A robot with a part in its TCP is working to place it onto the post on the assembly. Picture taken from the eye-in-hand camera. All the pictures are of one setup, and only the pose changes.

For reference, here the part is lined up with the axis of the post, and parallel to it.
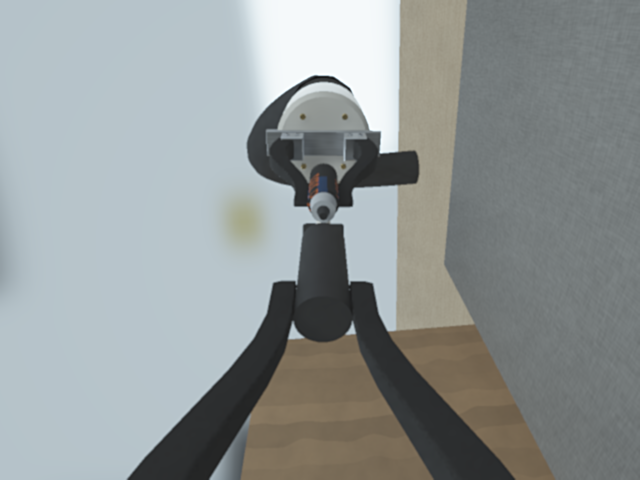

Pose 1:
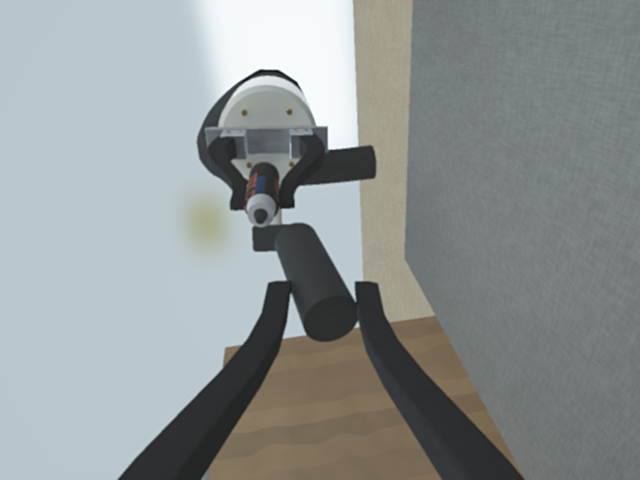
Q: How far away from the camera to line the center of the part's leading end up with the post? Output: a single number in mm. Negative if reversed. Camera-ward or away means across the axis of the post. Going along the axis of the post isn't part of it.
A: -3
